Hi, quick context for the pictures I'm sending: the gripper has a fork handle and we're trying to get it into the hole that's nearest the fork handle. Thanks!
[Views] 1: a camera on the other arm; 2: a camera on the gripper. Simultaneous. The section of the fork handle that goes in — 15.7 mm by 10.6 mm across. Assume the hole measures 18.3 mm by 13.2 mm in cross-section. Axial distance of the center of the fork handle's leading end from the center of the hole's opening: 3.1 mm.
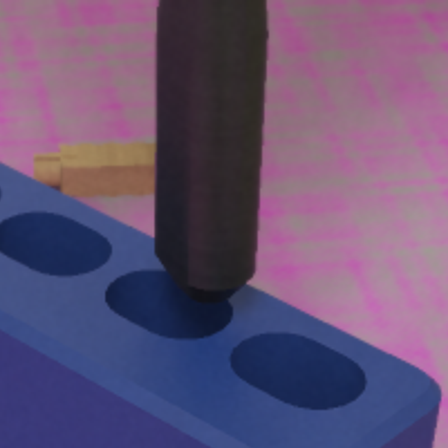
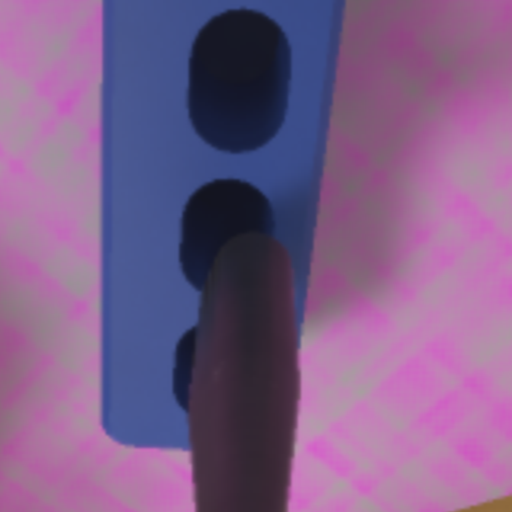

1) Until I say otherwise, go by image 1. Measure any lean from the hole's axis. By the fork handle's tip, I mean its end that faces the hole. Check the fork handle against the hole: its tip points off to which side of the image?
Right
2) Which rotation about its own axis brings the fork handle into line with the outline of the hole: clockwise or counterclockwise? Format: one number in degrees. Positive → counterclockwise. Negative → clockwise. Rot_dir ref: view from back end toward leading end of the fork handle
19
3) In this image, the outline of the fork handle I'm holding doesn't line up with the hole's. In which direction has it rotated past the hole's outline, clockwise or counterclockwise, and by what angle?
Clockwise, 19°.
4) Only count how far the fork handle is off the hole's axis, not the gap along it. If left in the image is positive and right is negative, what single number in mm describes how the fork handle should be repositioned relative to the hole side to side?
+4.5 mm
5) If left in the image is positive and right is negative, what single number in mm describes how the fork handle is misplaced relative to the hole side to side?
-4.5 mm
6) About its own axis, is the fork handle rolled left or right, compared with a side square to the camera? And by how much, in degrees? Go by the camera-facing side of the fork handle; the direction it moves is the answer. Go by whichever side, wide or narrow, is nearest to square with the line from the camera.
right, 31°
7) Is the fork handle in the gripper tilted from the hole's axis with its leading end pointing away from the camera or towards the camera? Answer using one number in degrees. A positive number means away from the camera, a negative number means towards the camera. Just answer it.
0
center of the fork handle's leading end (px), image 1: [203, 284]
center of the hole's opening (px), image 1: [168, 303]
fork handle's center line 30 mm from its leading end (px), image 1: [210, 73]
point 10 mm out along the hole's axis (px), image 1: [171, 238]
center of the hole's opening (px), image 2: [226, 241]
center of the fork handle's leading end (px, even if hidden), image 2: [245, 273]
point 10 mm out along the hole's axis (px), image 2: [225, 270]
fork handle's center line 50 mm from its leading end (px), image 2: [242, 475]
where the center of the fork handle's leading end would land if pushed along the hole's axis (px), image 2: [245, 264]
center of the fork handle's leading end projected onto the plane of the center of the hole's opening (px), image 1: [202, 304]
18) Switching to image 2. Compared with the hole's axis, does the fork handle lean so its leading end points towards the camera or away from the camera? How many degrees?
away, 1°
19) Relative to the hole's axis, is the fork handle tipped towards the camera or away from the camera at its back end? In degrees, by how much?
towards, 1°
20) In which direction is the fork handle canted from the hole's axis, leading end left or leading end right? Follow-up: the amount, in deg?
right, 1°
